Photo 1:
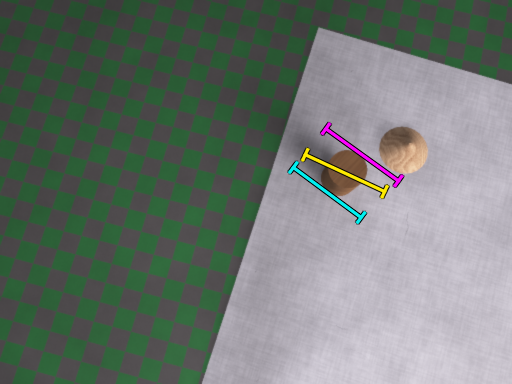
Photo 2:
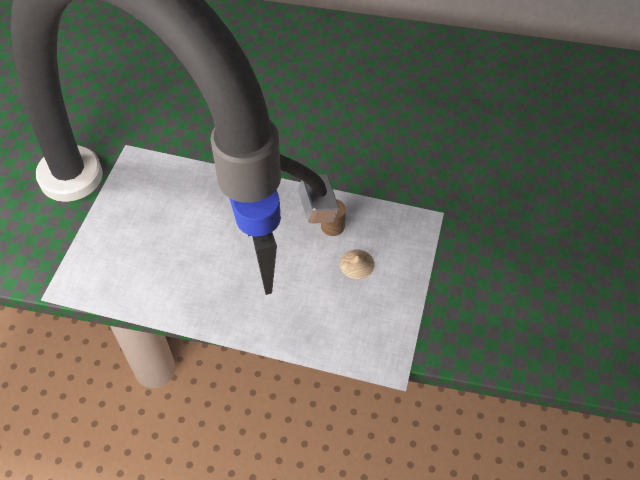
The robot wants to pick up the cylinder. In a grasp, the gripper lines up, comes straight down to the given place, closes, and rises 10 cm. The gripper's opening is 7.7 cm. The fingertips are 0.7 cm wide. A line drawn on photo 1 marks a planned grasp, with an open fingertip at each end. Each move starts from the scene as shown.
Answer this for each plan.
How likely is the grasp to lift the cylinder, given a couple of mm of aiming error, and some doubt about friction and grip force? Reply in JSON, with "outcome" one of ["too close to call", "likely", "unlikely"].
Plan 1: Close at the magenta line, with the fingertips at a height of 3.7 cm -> {"outcome": "unlikely"}
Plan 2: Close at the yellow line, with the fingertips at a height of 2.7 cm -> {"outcome": "likely"}
